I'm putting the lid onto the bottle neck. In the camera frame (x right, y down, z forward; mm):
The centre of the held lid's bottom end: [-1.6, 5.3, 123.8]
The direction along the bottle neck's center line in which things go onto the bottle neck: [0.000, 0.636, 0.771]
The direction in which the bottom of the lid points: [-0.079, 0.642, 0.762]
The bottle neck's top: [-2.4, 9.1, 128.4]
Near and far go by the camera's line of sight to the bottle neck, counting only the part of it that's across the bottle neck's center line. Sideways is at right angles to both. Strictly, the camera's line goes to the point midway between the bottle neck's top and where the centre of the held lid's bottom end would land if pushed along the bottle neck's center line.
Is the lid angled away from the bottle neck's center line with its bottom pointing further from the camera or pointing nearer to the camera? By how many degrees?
0.5 deg nearer
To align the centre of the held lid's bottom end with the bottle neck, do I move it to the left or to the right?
left
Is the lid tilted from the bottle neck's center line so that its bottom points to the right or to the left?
left
